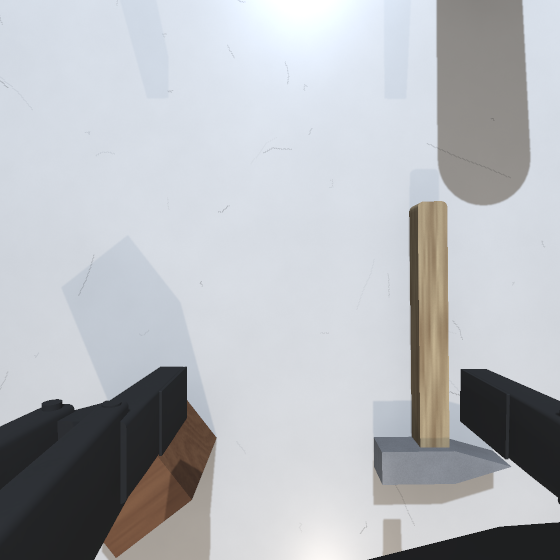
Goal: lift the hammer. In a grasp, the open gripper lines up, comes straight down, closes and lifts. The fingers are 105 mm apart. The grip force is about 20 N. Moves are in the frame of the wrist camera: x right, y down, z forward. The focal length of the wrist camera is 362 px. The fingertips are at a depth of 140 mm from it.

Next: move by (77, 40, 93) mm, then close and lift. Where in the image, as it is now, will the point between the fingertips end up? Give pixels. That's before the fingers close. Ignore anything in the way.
(426, 410)

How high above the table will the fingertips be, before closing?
7 mm

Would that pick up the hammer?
Yes

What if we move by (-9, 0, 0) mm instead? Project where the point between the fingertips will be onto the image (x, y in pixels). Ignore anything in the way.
(300, 393)

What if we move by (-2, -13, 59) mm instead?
(306, 337)

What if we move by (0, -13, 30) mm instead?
(315, 345)

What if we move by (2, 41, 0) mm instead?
(327, 500)

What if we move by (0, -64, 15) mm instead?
(318, 232)

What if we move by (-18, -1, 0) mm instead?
(277, 391)

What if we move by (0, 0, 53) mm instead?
(311, 362)

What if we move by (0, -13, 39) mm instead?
(313, 343)
